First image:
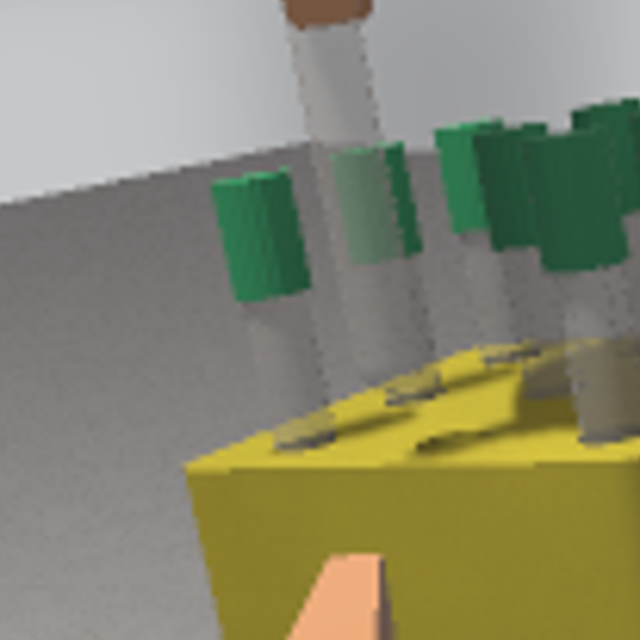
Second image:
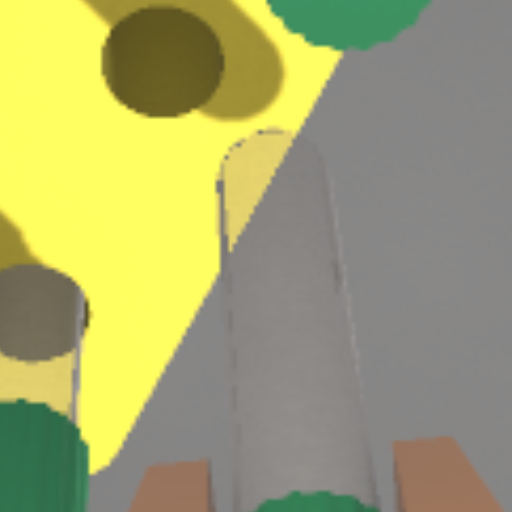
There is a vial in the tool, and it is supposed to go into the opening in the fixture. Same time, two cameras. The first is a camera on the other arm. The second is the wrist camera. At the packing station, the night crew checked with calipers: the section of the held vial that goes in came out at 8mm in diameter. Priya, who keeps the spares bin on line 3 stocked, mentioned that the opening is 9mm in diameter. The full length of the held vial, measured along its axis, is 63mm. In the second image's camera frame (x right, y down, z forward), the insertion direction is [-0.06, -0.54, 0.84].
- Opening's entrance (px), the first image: [451, 439]
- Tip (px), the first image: [396, 391]
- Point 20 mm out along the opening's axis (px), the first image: [421, 280]
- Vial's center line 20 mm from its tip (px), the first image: [363, 224]
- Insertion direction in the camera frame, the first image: [0.17, 0.96, 0.23]
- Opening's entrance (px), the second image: [162, 63]
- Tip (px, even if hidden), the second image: [271, 160]
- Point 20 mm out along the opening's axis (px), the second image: [162, 188]
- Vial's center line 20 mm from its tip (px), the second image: [285, 301]
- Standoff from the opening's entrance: 8 mm
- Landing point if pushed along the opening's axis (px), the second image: [266, 109]
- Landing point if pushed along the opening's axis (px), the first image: [409, 459]
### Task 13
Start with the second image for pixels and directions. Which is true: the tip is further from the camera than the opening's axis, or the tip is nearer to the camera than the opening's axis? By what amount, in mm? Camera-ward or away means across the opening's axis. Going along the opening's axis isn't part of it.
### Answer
Further, 4 mm
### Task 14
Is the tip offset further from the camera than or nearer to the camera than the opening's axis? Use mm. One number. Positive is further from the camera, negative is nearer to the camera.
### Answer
4
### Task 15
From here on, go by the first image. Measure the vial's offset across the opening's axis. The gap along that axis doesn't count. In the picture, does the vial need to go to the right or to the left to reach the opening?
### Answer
It needs to go to the right.
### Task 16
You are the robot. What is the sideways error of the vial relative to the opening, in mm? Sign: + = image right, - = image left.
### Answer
-5 mm
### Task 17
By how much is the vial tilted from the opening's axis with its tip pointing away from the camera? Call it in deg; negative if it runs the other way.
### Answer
0
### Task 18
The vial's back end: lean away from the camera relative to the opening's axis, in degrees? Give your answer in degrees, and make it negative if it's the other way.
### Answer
0
